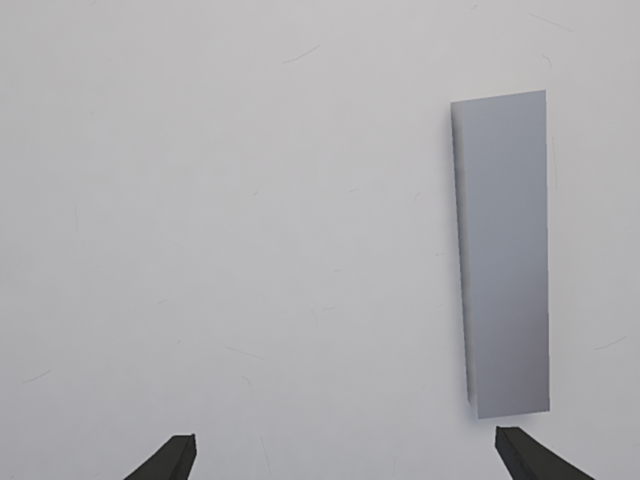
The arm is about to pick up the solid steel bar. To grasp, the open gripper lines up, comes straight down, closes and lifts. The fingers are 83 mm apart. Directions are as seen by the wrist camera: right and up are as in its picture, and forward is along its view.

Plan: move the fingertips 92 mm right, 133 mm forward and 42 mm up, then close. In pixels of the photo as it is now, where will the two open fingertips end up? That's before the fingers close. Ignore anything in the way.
[422, 266] and [570, 262]

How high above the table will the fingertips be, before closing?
9 mm

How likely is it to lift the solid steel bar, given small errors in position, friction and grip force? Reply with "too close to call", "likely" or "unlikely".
likely
